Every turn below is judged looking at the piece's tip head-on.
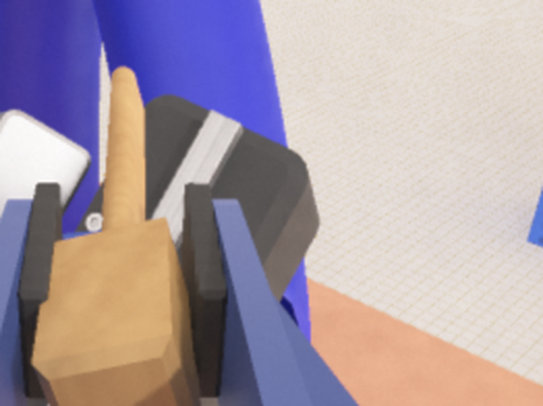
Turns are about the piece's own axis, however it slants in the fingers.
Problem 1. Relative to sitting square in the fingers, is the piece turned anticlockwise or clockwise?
Clockwise
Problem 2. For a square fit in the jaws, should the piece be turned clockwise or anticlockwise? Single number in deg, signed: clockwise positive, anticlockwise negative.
-15
